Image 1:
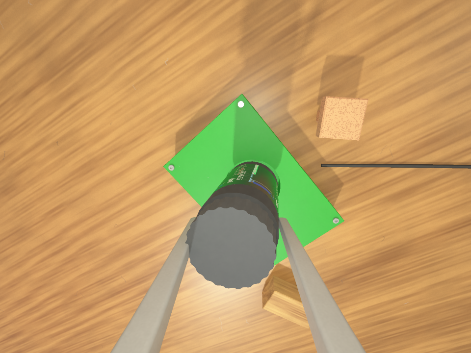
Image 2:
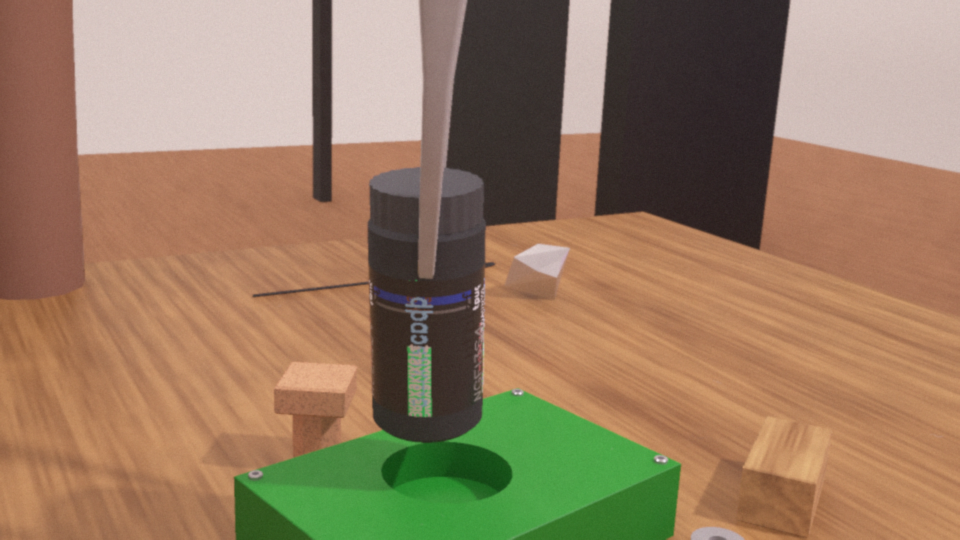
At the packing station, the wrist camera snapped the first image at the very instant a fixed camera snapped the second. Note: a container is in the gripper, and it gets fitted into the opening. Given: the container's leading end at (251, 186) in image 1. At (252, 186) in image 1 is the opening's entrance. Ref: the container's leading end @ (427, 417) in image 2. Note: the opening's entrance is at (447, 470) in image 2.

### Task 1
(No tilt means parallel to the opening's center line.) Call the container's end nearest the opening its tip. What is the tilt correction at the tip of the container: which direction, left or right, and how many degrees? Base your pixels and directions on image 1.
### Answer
Left, 4.9°
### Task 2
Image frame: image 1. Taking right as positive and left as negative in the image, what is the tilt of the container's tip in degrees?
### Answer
4.9°
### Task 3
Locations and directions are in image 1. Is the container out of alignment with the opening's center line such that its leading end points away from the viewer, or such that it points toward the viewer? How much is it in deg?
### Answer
Away, 1.5°
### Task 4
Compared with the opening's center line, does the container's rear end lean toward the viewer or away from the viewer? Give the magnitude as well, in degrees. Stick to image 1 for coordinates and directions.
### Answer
Toward, 1.5°
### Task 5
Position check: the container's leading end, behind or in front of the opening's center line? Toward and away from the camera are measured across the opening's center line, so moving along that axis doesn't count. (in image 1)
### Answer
In front
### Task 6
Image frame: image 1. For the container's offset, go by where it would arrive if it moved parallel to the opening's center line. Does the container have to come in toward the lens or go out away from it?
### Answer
out
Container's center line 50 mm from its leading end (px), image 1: (242, 212)
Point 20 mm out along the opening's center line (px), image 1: (251, 195)
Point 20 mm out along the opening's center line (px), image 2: (448, 419)
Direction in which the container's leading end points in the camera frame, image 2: [-0.01, 0.93, 0.35]
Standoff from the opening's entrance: 20.5 mm
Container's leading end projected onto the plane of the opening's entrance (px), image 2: (426, 469)
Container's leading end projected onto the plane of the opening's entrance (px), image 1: (252, 178)
